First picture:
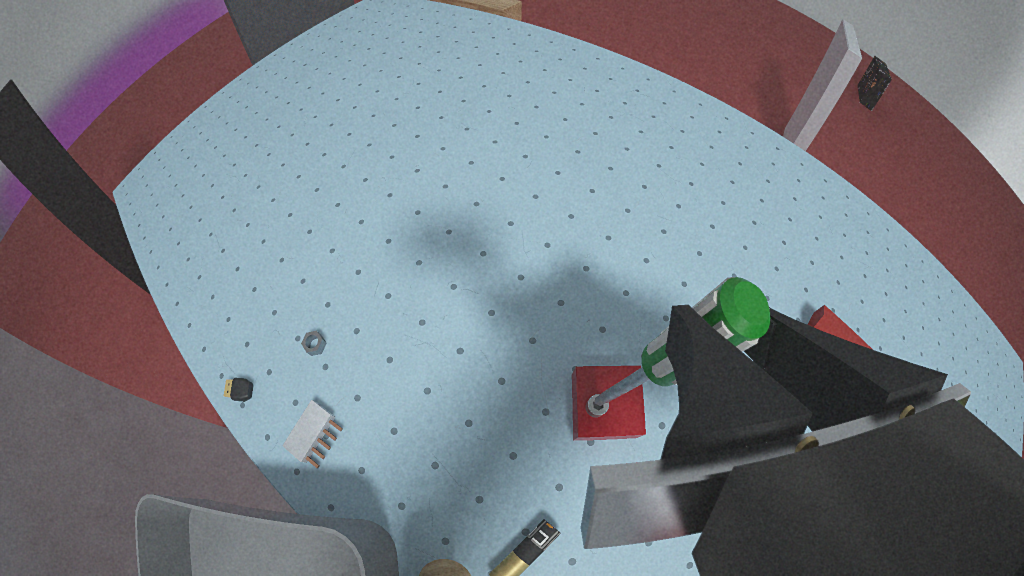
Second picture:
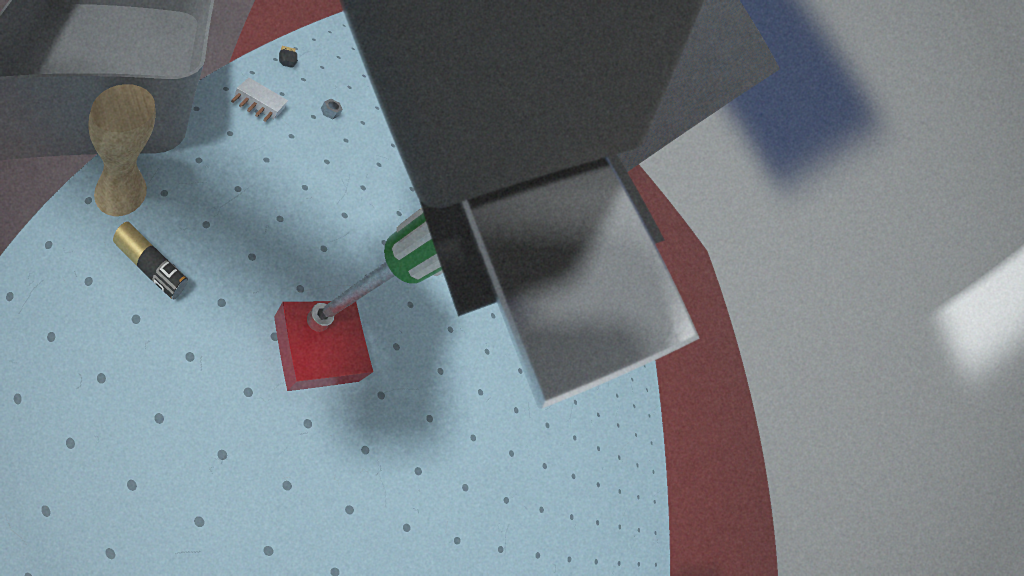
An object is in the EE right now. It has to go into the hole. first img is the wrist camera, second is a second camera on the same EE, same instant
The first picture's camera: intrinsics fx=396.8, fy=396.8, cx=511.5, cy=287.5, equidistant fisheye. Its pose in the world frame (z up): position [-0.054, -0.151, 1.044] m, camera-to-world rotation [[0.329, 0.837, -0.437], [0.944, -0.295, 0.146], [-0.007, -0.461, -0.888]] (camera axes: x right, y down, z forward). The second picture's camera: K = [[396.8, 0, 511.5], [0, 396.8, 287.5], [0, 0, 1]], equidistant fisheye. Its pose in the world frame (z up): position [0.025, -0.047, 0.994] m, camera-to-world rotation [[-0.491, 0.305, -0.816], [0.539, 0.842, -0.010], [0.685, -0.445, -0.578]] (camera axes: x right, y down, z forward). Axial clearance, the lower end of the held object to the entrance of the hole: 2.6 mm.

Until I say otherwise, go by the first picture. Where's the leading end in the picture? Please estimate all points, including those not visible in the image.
x=599, y=400
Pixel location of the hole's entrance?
x=598, y=404
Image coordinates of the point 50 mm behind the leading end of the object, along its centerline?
x=635, y=379
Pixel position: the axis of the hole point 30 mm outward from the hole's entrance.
x=609, y=393
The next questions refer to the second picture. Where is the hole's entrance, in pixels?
x=323, y=313
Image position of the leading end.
x=328, y=311
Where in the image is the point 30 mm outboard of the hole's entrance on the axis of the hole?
x=344, y=288
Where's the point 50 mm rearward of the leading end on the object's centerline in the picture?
x=372, y=281
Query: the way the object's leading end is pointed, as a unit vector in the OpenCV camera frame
[-0.73, 0.30, 0.62]
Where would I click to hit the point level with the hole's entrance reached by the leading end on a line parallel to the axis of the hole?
x=326, y=313
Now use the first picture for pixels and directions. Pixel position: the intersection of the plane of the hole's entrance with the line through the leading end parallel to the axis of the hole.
x=598, y=401
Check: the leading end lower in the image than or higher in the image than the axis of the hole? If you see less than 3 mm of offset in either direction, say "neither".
neither
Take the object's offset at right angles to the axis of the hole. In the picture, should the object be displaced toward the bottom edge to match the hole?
Yes
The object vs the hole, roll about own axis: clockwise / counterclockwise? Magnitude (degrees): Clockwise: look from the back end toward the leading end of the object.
counterclockwise, 1.7°
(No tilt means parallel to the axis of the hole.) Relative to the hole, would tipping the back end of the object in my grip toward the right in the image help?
No
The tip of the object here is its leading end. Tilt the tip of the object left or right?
Right
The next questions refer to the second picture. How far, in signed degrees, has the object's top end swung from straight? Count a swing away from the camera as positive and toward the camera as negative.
-6.0°
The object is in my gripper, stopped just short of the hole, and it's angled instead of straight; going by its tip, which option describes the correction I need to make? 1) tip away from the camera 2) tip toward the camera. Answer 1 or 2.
2
